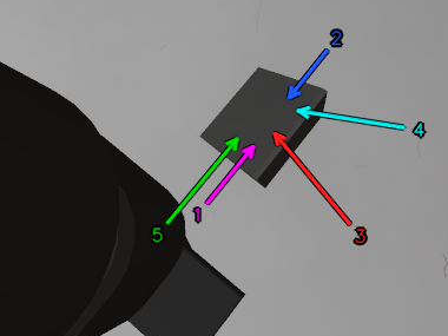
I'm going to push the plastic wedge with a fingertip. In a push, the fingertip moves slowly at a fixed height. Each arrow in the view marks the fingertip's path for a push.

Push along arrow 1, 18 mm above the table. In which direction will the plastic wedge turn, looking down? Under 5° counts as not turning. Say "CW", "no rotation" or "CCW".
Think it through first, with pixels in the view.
The push goes from (207, 202) to (253, 146).
In the view, it goes mostly up.
The center of mass is at (269, 127).
The push's line passes through the center of mass.
Pushing up, through the center of mass, slides it with almost no turn.
Answer: no rotation
